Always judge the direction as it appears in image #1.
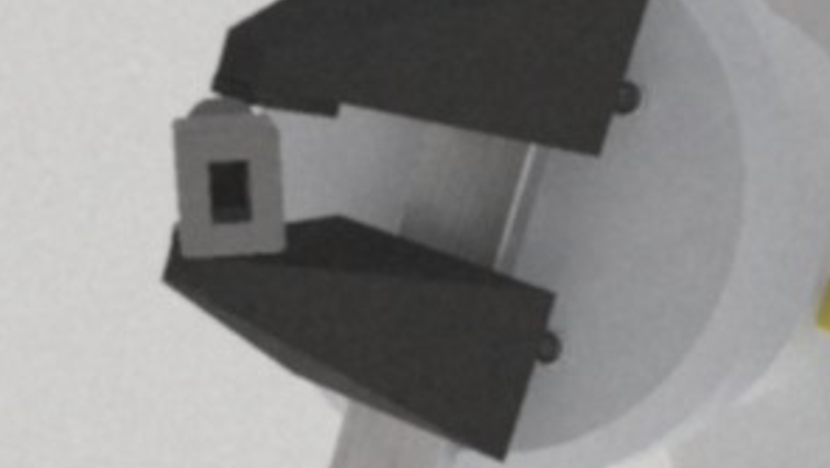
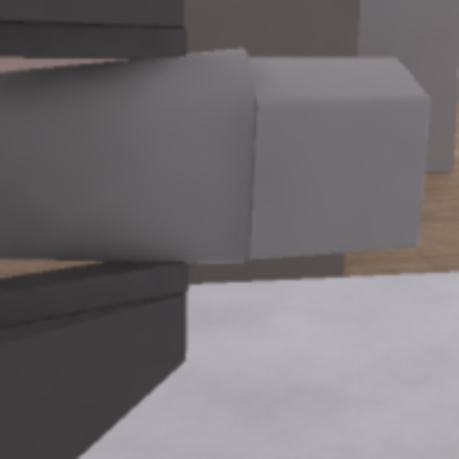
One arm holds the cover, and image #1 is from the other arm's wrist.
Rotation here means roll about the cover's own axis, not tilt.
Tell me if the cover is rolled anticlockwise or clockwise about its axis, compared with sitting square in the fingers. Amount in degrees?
Anticlockwise, 18°
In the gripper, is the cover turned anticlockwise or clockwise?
Anticlockwise
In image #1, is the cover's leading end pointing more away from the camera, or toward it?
Toward
